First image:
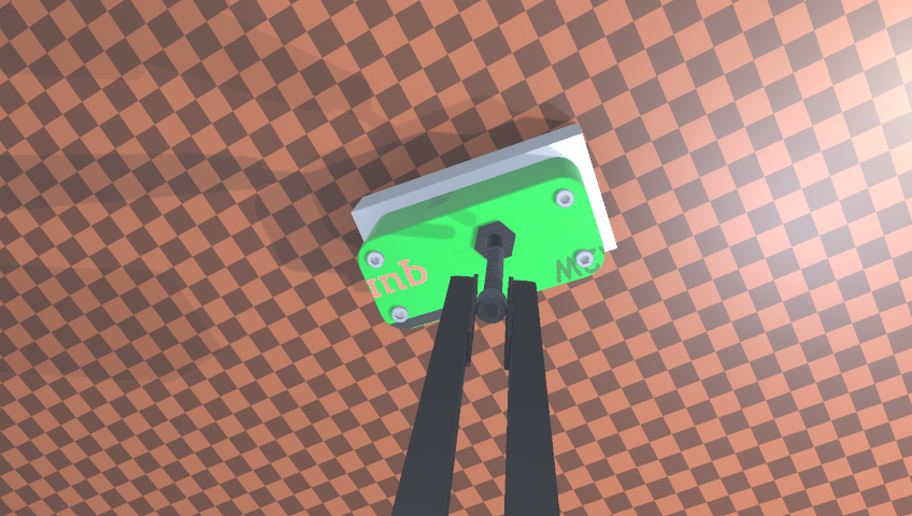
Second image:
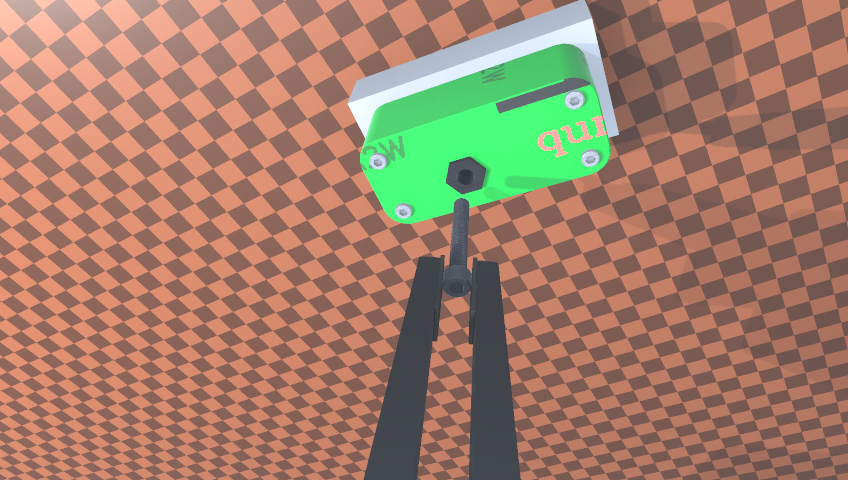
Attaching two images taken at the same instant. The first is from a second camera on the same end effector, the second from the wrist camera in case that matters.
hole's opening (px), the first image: (494, 242)
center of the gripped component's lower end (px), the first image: (496, 253)
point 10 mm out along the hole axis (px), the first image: (493, 257)
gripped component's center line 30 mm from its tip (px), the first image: (491, 308)
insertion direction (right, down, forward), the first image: [0.09, -0.37, 0.92]
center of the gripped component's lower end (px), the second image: (461, 204)
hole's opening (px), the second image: (465, 177)
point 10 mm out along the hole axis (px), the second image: (464, 198)
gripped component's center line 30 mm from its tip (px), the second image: (456, 285)
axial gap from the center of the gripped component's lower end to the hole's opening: 10 mm
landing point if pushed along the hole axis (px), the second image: (463, 181)
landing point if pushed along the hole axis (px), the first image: (497, 238)
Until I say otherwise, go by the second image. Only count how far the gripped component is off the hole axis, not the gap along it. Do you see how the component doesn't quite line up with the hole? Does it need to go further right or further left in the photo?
It needs to go further right.
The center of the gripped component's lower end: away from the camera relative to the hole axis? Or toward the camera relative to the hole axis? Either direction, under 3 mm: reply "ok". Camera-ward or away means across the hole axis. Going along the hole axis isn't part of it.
ok
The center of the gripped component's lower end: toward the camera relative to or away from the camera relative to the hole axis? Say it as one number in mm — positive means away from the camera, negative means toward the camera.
+1
